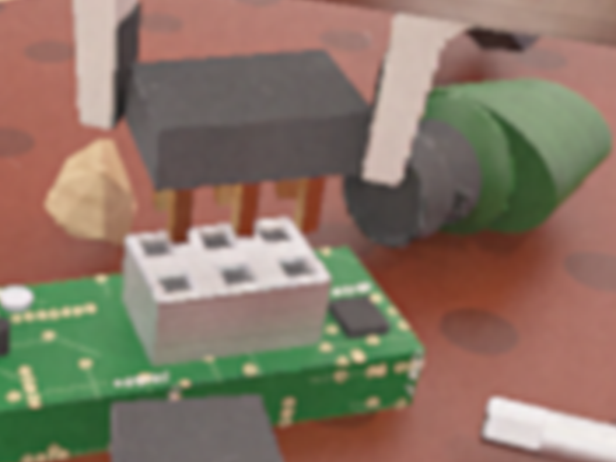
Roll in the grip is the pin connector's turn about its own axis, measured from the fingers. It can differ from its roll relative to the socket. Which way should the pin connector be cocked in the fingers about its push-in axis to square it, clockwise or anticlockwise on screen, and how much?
clockwise, 30.9°
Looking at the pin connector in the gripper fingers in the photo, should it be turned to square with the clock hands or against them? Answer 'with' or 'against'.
with
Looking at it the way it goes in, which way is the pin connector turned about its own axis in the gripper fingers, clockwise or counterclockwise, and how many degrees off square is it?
30.9° counterclockwise
